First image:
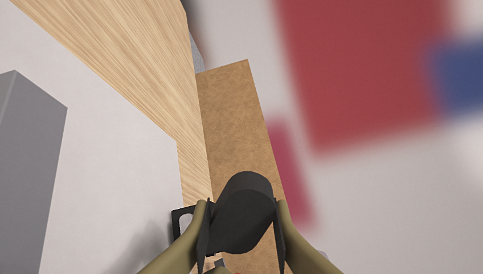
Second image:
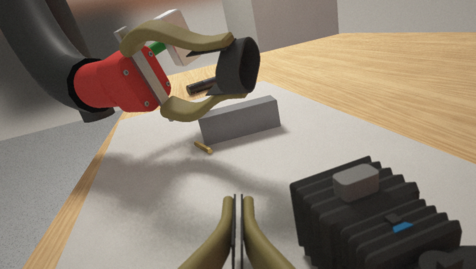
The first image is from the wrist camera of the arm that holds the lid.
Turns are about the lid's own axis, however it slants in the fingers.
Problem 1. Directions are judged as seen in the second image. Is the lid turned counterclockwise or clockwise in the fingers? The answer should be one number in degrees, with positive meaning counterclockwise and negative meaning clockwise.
+28
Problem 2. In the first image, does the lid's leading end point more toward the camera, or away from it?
away
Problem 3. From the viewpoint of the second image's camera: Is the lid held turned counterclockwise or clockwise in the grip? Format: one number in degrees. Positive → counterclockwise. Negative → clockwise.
+28
